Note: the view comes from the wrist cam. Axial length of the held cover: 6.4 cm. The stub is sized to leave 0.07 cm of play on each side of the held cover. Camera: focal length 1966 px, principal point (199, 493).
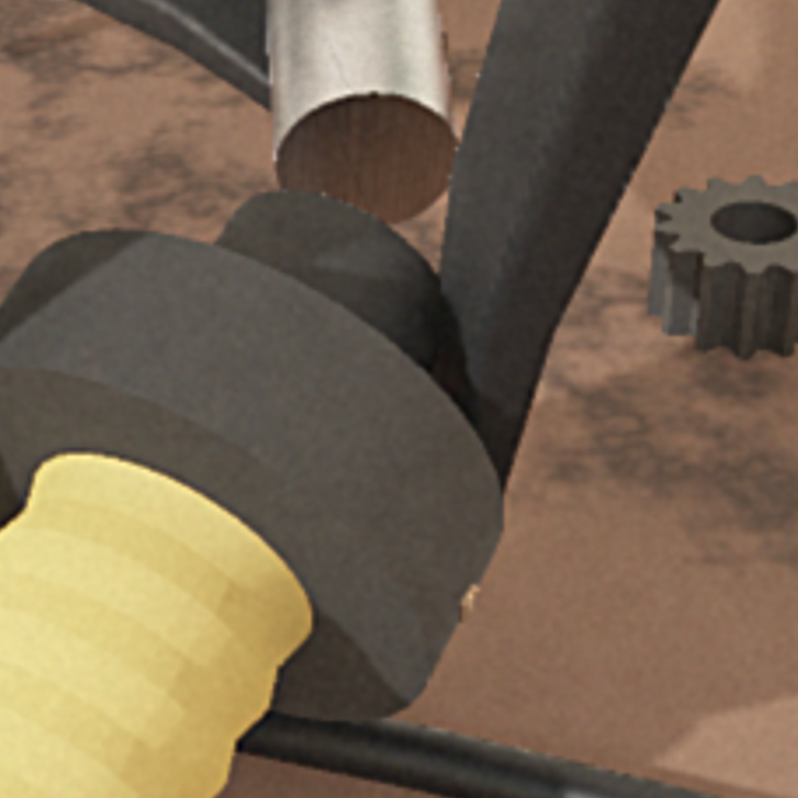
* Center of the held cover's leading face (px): (340, 278)
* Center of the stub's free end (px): (367, 163)
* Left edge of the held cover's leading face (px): (230, 241)
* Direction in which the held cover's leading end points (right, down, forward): [0.47, -0.77, 0.43]
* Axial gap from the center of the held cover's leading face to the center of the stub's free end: 16.9 mm
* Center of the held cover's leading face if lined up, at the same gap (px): (380, 293)
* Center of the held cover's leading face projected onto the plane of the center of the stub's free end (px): (329, 148)
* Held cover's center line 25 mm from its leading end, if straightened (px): (359, 502)

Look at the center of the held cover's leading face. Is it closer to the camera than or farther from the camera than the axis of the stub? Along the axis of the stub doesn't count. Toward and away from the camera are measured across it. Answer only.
Closer

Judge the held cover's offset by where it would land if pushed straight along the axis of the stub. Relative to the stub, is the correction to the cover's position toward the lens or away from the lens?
Away from the lens

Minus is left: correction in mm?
3.4 mm

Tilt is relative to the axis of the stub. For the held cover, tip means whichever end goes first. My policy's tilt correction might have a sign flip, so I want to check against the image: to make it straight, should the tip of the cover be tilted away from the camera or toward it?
The tip should be tilted away from the camera.

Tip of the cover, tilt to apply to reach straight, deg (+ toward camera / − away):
-4.8°
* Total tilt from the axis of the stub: 30.2°
